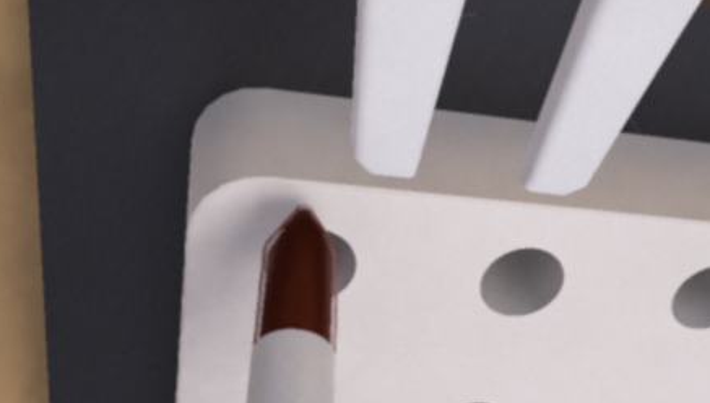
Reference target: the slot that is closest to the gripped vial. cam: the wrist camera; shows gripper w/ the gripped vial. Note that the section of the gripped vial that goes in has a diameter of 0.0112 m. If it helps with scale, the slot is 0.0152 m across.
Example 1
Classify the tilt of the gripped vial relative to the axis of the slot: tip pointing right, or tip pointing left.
Right
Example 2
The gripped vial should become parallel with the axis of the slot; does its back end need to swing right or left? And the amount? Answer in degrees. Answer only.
6° right
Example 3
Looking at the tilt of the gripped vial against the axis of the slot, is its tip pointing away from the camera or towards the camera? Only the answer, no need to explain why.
Towards
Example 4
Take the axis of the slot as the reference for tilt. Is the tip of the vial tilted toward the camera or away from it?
toward
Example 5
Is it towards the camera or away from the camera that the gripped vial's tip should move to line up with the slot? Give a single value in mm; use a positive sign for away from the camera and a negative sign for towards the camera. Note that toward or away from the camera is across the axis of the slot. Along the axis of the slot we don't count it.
+12.8
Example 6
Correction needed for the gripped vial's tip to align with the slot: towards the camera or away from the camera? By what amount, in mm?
12.8 mm away
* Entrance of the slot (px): (310,266)
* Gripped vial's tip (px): (304,211)
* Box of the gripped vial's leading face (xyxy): [294, 204, 313, 218]
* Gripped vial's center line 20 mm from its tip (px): (297,303)
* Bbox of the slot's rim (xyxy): [264, 228, 356, 302]
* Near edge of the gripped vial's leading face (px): (303,204)
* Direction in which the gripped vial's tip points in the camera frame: [-0.05, -0.75, 0.66]
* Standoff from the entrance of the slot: 2.9 mm
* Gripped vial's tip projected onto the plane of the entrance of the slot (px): (303,200)
